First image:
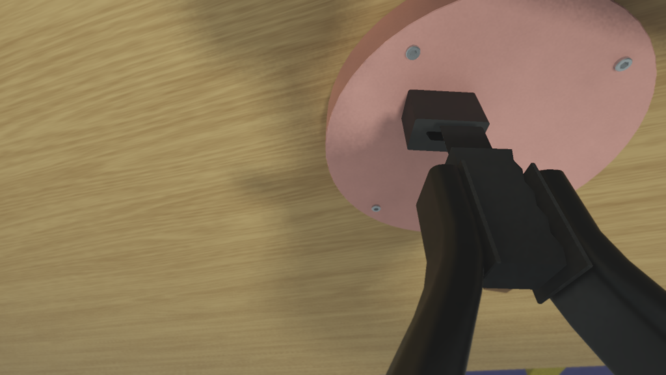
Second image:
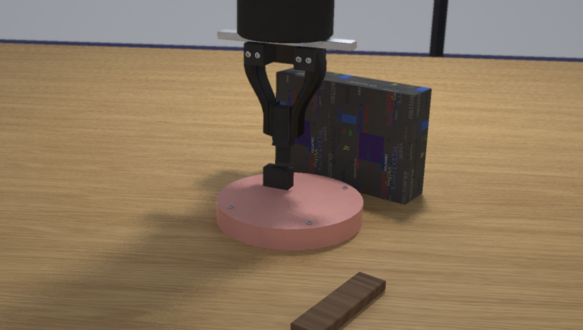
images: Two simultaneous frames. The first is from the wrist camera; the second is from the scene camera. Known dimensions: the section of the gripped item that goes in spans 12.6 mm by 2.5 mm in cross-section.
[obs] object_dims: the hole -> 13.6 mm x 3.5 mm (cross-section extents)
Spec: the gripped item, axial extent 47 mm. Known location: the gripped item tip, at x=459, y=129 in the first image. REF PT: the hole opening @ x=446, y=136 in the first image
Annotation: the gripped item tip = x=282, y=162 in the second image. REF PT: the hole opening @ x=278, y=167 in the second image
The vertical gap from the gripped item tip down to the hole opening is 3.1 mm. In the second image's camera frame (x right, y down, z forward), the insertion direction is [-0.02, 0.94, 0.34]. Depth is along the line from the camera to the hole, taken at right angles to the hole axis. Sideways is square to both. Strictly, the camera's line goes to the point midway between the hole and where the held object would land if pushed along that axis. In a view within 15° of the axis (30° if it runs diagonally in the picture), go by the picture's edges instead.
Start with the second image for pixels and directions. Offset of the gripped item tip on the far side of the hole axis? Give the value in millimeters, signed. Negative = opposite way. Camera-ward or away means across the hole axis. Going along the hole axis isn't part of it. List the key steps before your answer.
The second image: tip at x=282, y=162, hole at x=278, y=167
The first image: tip at x=459, y=129, hole at x=446, y=136
Let g be the gap along the axis, d the offset away from the second image's camera, and s the offset to the right in the second image
s ≈ 3.6 mm
In the second image it looks 4.4 mm out along the axis: 0.94 g + 0.34 d = 4.4
In the first image it looks -0.8 mm out along the axis: 0.68 g - 0.73 d + 0.07 s = -0.8
Solving: g = 3.1 mm, d = 4.3 mm
Answer: 4.3

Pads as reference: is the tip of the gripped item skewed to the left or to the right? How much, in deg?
0°

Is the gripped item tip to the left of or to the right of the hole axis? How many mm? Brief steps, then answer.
Tip at x=282, y=162, hole at x=278, y=167
Gap along the axis ≈ 3.1 mm
Pushed straight in, it lands at x=282, y=165
Its miss has a component of 4.4 px to the right
Scale that way ≈ 1.22 px/mm
Offset = 4.4 / 1.22 = 3.6 mm
Answer: 3.6 mm right

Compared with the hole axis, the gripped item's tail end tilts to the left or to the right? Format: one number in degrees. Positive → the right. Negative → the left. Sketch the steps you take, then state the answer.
Tip at x=282, y=162
30 mm back along its center line: x=283, y=127
If it were straight, that would be at x=283, y=127
The difference has a component of 0.0 px to the right
At about 1.24 px/mm, that's 0.0 / 1.24 = 0.0 mm
Its tail end leans asin(0.0 / 30) = 0° that way
Answer: 0
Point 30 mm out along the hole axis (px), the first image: x=472, y=213
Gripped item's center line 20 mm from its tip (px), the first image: x=478, y=178
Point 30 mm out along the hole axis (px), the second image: x=278, y=132
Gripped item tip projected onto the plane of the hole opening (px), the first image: x=457, y=122
